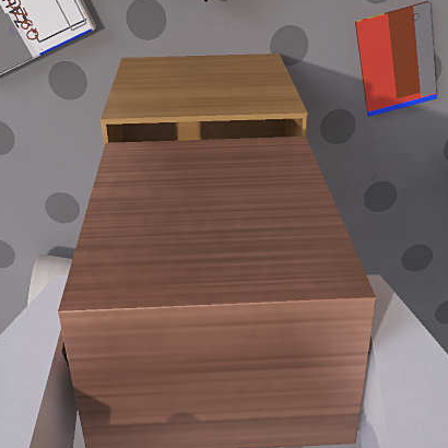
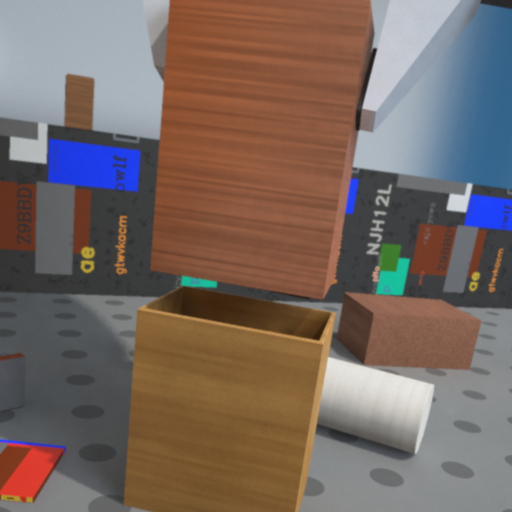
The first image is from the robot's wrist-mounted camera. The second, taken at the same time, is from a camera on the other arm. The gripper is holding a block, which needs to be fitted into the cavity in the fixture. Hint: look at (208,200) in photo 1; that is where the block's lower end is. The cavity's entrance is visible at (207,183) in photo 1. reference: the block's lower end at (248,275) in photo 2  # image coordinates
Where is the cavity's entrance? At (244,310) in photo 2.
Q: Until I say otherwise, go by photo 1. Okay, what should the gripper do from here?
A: It's lined up and straight, so slide it straight in.
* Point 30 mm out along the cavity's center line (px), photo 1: (210,236)
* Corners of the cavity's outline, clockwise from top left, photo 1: (105,124), (302,118), (296,235), (120,241)
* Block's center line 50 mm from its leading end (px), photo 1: (216,313)
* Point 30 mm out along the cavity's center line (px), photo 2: (256,209)
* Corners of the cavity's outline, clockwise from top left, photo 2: (143,307), (183,286), (331,312), (319,340)
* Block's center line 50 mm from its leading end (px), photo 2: (270,93)
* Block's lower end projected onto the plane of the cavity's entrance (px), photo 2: (243,310)
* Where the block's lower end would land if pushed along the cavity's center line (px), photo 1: (207,183)
